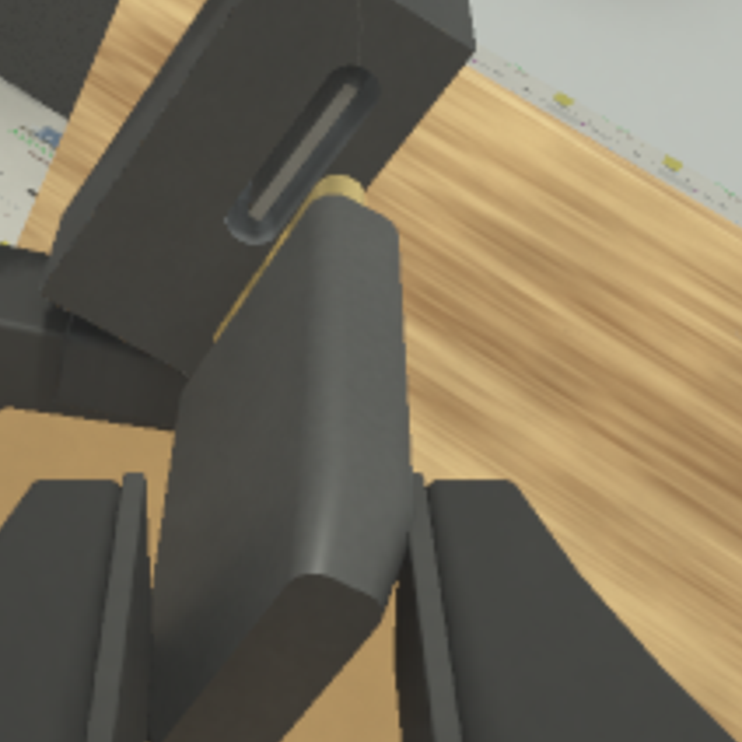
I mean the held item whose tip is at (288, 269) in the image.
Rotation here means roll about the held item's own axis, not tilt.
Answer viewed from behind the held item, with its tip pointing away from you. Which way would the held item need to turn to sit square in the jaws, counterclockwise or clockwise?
Counterclockwise

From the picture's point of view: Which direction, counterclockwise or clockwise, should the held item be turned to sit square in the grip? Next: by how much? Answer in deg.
Counterclockwise, 30°

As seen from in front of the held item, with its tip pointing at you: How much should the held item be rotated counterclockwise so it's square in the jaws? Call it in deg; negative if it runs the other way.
-30
